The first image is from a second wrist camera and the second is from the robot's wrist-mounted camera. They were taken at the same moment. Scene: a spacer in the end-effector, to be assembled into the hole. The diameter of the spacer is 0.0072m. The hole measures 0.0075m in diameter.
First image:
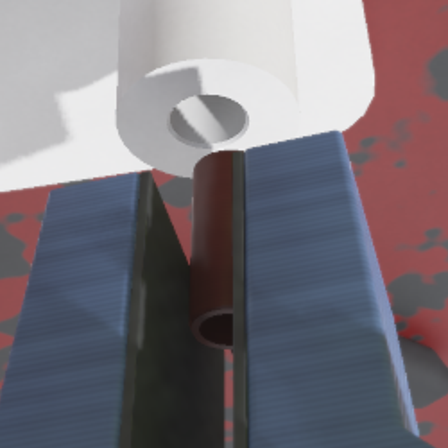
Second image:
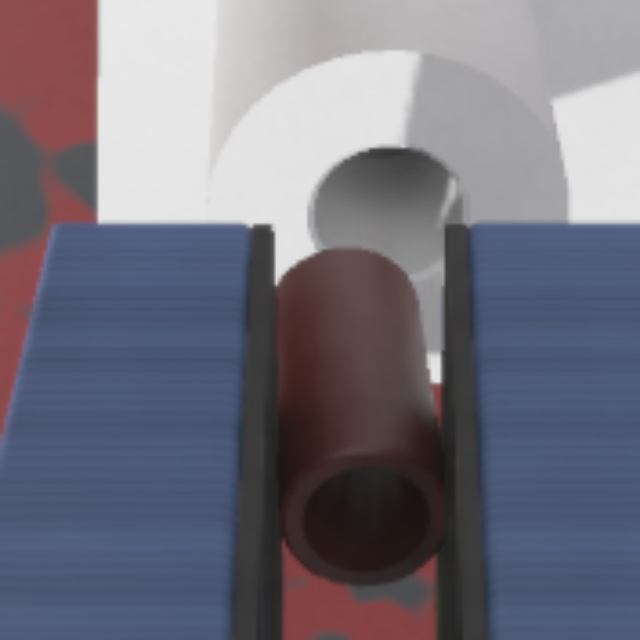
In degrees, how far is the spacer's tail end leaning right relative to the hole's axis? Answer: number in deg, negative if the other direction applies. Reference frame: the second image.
2
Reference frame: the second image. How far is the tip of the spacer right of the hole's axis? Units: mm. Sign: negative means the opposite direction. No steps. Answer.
-2.5
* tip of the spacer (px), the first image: x=231, y=173
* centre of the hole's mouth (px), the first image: x=208, y=122
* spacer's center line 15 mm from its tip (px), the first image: x=230, y=309
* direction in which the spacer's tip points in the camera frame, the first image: [0.01, -0.79, 0.61]
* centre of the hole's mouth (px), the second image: x=388, y=216
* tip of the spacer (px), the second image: x=343, y=313
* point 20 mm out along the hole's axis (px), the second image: x=405, y=437
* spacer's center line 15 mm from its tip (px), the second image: x=363, y=492
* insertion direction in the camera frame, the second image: [-0.03, -0.50, 0.87]
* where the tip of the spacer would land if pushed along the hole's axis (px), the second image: x=340, y=234
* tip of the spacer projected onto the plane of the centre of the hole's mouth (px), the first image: x=229, y=111
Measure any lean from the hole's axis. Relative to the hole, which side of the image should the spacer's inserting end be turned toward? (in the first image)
Left
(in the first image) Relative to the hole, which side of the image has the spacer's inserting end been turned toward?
Right
